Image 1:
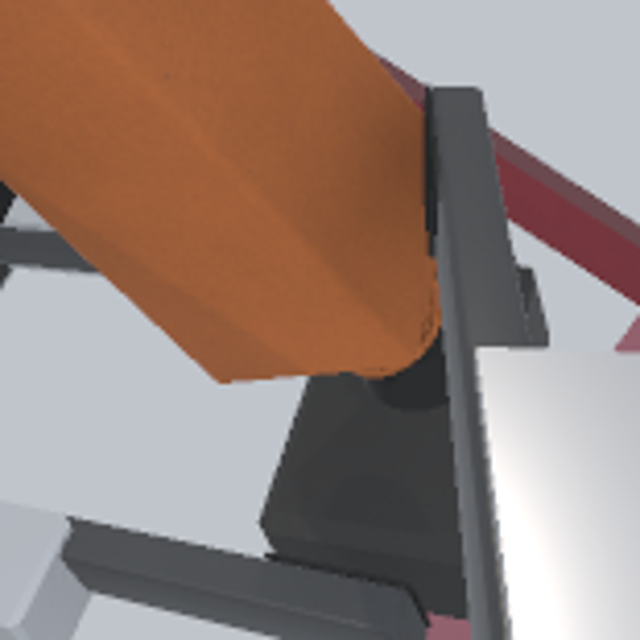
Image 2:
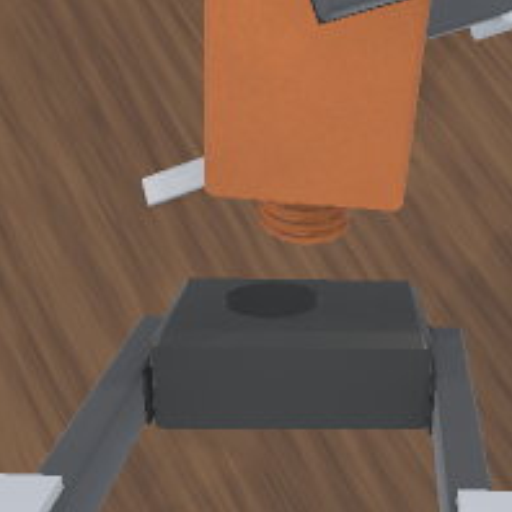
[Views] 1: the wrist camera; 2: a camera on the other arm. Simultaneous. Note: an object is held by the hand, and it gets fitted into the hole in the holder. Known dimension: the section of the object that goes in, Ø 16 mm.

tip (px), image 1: [393, 325]
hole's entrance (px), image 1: [421, 355]
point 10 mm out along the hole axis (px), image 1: [405, 310]
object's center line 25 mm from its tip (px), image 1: [280, 206]
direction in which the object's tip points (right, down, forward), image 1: [0.55, 0.67, 0.49]
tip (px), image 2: [304, 219]
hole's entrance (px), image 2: [272, 299]
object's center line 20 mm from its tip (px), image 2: [311, 113]
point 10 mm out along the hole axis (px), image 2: [271, 244]
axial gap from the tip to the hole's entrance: 14.3 mm
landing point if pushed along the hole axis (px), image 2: [304, 297]
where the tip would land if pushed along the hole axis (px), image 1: [417, 391]

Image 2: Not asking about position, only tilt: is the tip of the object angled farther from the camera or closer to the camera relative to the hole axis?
farther

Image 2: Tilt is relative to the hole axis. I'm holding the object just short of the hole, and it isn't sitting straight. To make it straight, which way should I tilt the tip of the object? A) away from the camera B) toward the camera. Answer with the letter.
B

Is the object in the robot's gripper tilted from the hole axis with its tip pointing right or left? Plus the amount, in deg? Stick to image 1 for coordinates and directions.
18° right

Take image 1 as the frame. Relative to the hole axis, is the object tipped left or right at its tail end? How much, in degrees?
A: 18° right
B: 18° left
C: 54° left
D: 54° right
B

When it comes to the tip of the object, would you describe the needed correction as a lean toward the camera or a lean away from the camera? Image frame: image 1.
Away
